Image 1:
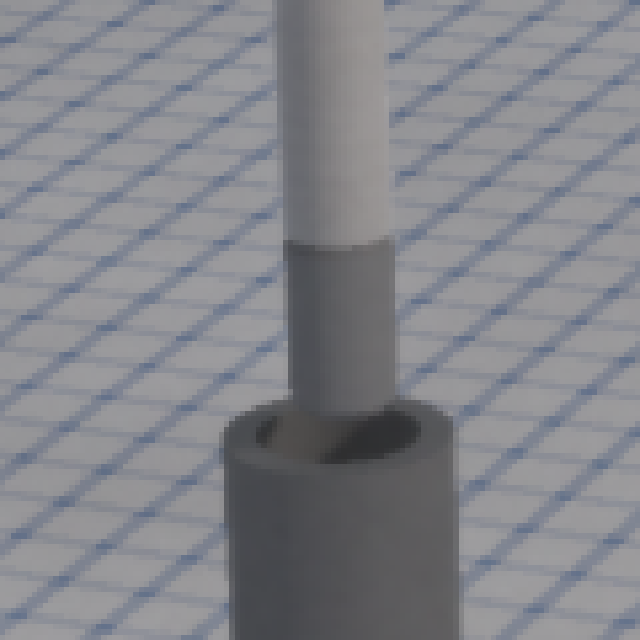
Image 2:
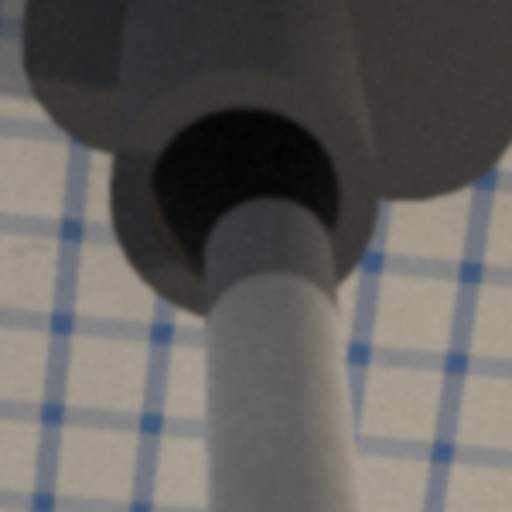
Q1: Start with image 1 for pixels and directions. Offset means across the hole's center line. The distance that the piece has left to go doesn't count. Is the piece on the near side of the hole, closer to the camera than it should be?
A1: Yes
